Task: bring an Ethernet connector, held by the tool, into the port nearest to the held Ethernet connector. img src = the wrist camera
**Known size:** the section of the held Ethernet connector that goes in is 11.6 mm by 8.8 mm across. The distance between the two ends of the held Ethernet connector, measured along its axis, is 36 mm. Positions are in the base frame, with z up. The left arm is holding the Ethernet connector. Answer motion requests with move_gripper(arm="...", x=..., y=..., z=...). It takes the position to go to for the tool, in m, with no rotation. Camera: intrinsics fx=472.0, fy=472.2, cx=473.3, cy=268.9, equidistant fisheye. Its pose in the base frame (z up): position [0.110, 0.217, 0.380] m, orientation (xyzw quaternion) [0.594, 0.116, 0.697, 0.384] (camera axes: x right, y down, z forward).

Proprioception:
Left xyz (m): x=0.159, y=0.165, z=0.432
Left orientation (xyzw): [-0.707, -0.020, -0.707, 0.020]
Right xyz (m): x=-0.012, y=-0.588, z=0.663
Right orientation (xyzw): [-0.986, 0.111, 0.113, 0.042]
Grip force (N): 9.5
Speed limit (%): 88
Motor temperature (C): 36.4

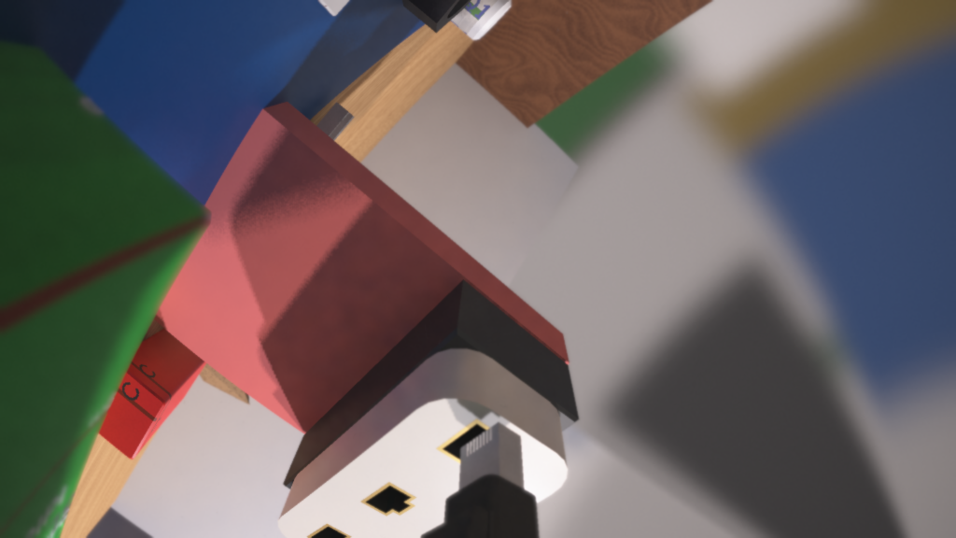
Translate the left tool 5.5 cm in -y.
move_gripper(arm="left", x=0.159, y=0.110, z=0.432)
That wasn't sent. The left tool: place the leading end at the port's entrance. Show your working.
Now at x=0.159, y=0.165, z=0.432
Move by x=0.005, y=-0.007, z=0.000
x: 0.159 + 0.005 = 0.164
y: 0.165 - 0.007 = 0.158
z: 0.432 + 0.000 = 0.432
=> move_gripper(arm="left", x=0.164, y=0.158, z=0.432)
